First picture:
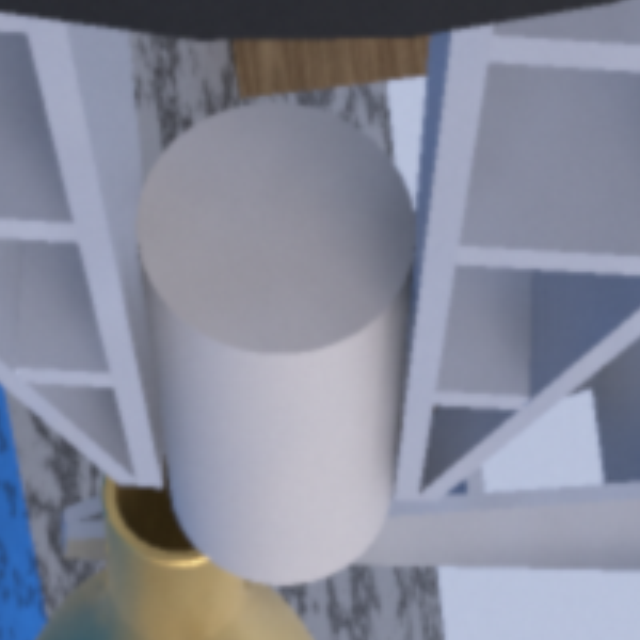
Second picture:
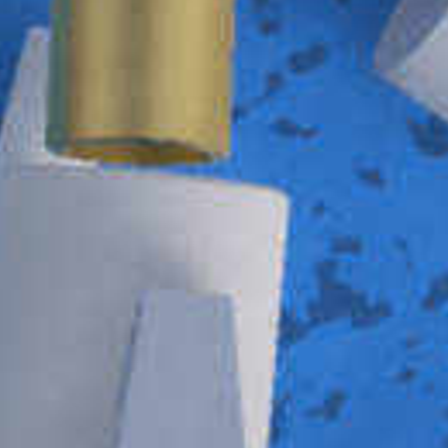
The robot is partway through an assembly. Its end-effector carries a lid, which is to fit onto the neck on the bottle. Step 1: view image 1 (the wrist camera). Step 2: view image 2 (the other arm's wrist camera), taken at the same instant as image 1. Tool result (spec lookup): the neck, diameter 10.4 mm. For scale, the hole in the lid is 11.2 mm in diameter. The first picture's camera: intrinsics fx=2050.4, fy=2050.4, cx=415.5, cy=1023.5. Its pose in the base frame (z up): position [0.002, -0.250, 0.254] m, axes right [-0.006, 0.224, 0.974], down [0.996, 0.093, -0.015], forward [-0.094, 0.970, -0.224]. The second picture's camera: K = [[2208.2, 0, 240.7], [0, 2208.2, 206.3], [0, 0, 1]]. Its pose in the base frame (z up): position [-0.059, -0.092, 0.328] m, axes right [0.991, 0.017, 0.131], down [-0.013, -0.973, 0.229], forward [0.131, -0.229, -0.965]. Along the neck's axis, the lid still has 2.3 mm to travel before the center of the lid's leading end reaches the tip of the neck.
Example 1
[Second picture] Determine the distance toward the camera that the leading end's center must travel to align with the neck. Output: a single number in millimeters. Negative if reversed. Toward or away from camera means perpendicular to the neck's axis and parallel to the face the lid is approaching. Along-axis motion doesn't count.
-7.2
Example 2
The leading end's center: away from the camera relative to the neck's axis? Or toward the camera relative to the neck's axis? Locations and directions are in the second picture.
toward
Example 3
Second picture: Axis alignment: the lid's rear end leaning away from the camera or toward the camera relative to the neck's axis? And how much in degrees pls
away, 3 deg
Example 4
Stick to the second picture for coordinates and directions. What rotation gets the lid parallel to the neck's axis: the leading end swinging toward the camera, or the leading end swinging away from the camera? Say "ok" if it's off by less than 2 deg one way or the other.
away
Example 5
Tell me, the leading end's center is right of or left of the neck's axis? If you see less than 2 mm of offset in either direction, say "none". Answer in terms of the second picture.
none
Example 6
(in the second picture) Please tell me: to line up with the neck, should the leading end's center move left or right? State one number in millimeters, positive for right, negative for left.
-0.5
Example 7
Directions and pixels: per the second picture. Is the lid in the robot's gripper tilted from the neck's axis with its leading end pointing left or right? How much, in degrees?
right, 3 deg
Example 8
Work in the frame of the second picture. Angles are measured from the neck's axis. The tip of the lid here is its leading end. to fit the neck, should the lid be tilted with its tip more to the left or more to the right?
left
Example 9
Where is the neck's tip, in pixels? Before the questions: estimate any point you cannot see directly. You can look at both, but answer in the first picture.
(176, 494)
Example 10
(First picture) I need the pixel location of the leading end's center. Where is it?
(281, 483)
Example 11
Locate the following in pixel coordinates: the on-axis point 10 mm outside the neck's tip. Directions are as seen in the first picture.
(175, 432)
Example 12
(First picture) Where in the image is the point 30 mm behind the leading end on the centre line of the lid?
(277, 232)
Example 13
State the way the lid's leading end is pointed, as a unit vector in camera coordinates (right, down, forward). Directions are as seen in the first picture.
[-0.06, 0.20, 0.98]
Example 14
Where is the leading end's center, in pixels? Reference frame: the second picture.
(144, 180)
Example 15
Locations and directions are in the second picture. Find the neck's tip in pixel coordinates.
(137, 154)
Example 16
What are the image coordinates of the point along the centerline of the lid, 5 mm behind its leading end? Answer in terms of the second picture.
(136, 274)
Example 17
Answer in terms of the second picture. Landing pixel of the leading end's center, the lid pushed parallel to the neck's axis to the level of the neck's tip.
(146, 136)
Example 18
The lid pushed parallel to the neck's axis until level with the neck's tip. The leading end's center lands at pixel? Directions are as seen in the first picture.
(279, 497)
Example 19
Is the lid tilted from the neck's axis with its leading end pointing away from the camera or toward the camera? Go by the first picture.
toward
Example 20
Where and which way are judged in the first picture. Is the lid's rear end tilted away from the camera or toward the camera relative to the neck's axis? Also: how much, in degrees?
away, 3 deg
